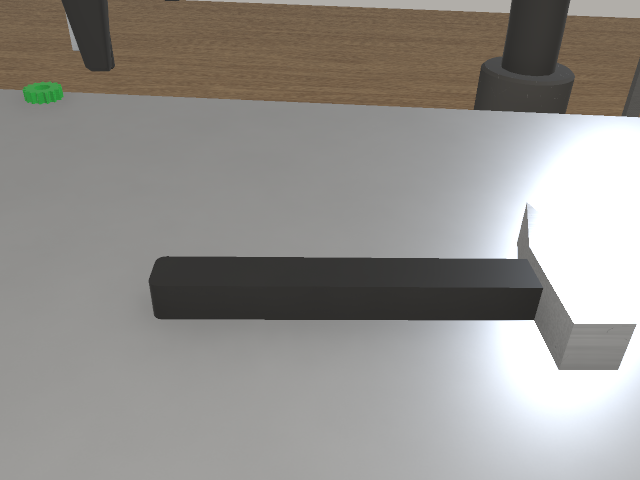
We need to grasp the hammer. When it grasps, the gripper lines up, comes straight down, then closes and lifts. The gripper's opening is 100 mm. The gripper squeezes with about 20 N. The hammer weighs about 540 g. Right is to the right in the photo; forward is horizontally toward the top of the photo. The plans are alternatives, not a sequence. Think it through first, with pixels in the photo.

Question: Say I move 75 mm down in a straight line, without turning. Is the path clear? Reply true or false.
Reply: Path of the gripper's tip: (144, 28) to (165, 199)
Height above the table: 135 mm to 60 mm
Nothing is in the way.
Answer: true

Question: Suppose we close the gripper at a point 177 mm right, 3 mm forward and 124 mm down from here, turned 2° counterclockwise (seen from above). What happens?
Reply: Open fingertips: (502, 237) and (566, 360)
Their height above the table: 11 mm
Way in: clear.
The fingers overlap it by 17 mm from their tips.
Width at the pads: 70 mm
Once gripped, the pads press on it head-on.
Weight: about 540 g
Center of mass: (538, 288), 8 mm horizontally from the middle of where it's gripped
The pads can hold that.
Answer: It's held firmly, and lifts cleanly.
